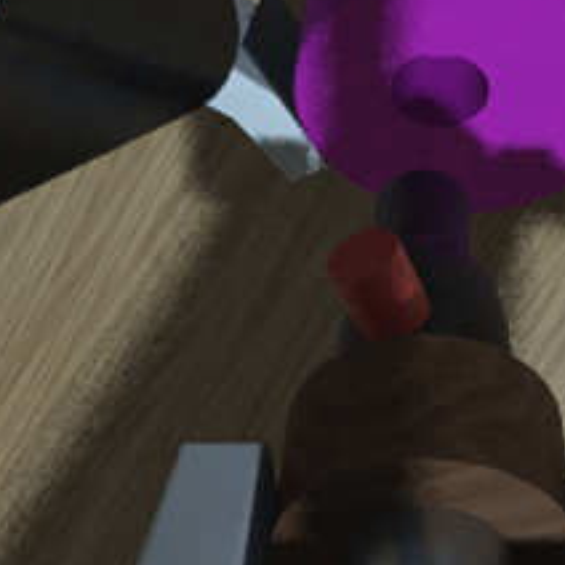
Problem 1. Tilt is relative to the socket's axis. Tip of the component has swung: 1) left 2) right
1
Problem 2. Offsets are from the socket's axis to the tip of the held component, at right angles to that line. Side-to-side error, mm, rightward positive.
-1.9 mm
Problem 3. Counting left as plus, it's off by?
1.9 mm
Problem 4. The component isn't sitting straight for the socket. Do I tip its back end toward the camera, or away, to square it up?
Away
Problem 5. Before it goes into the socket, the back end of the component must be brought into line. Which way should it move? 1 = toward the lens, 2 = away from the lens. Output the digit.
2
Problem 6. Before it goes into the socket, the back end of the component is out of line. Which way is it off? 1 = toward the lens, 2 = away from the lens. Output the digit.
1
